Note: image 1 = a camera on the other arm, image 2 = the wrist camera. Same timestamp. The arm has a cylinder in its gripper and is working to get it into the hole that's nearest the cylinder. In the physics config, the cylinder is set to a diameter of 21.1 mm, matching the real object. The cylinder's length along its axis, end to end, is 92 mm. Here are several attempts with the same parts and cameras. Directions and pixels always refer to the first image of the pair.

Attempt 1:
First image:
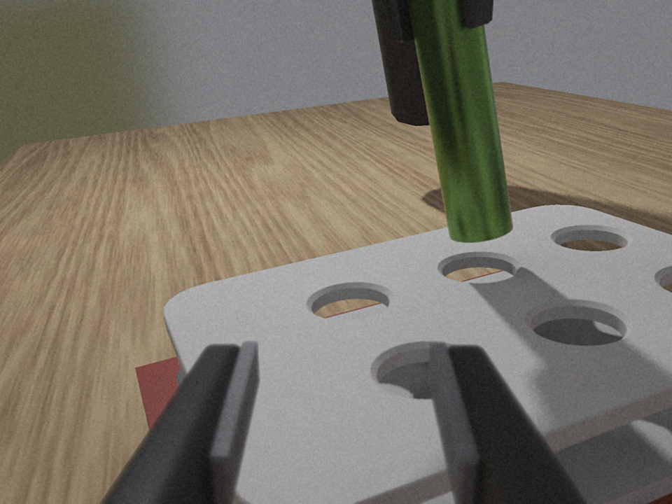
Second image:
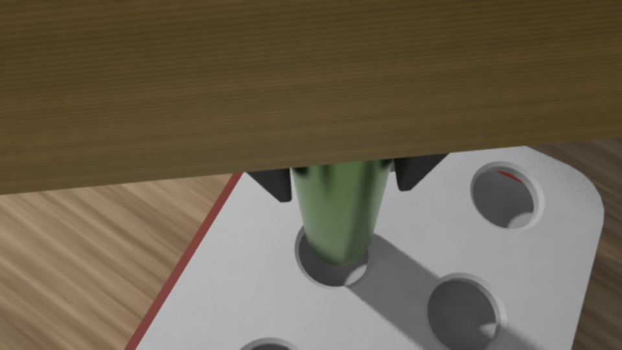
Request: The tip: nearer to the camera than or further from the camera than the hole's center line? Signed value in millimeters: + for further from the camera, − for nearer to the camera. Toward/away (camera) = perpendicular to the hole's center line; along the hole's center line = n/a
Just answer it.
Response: 2
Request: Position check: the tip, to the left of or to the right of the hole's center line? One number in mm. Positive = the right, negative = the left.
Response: 1
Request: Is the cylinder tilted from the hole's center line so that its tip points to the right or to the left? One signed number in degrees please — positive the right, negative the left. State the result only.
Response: 8
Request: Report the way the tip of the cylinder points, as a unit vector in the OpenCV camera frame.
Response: [0.22, 0.92, 0.31]

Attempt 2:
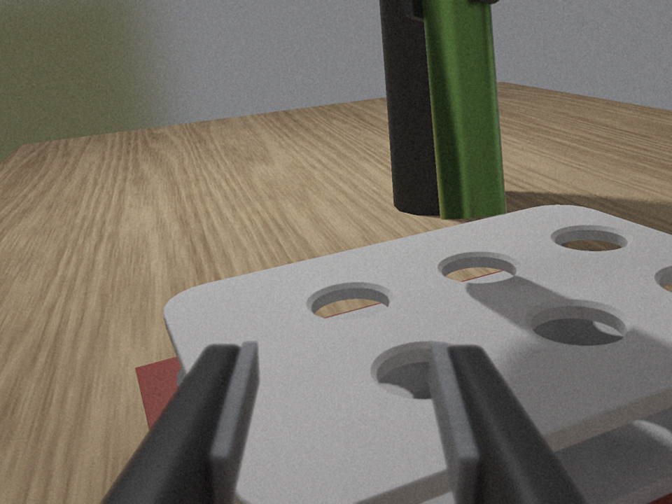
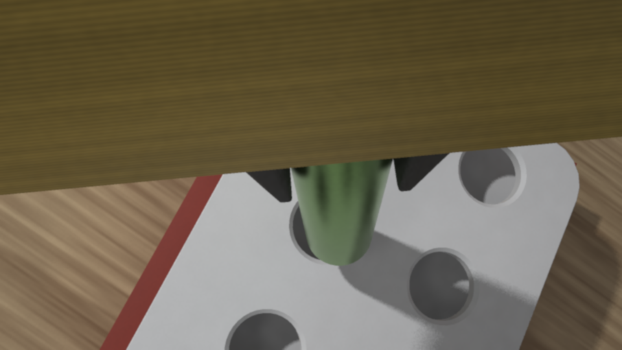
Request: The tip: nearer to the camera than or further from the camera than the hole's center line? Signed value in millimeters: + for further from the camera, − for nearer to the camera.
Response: -3
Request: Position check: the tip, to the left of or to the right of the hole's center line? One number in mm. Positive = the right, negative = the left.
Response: -1
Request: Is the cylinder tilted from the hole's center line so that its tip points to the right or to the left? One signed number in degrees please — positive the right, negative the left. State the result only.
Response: 3
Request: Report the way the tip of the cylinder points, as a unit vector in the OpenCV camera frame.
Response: [0.10, 0.99, 0.08]
